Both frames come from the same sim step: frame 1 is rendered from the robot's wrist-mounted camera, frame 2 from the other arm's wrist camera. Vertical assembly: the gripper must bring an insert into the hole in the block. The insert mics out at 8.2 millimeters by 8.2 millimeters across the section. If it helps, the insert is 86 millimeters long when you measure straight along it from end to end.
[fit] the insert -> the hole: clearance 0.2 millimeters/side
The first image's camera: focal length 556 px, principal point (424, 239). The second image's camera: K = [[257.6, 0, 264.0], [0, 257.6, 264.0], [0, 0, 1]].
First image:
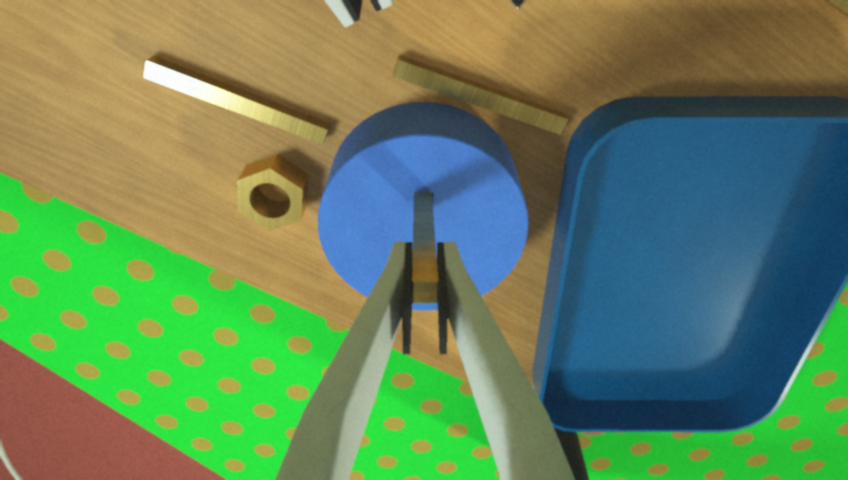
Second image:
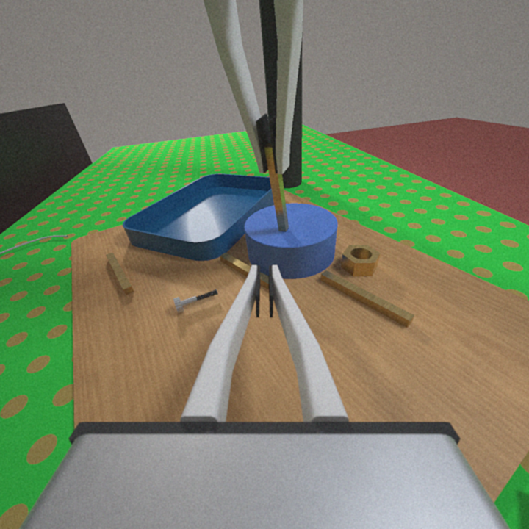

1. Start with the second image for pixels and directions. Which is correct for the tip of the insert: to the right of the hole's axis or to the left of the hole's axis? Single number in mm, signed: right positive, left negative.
0
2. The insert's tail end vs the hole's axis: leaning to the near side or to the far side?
near side
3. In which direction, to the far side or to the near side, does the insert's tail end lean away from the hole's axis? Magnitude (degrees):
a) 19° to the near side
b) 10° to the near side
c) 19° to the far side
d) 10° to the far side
b
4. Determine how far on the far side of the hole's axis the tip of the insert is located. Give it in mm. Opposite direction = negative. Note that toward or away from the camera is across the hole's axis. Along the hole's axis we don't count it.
-1
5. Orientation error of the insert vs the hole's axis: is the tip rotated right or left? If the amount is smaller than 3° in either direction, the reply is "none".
right
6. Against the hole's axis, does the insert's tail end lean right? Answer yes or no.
no
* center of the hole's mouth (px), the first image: (424, 200)
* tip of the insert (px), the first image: (422, 200)
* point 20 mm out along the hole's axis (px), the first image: (423, 224)
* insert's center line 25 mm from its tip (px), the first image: (423, 220)
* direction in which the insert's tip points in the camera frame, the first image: [-0.01, -0.40, 0.91]
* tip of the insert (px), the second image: (283, 229)
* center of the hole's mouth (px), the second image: (283, 229)
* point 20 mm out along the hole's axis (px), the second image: (282, 211)
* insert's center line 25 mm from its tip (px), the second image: (280, 208)
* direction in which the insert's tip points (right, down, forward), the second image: [0.17, 0.68, 0.71]
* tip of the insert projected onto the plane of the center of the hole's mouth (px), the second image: (283, 229)
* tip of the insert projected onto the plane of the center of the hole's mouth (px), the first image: (422, 199)
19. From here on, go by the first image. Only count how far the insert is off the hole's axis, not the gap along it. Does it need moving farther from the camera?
Yes.
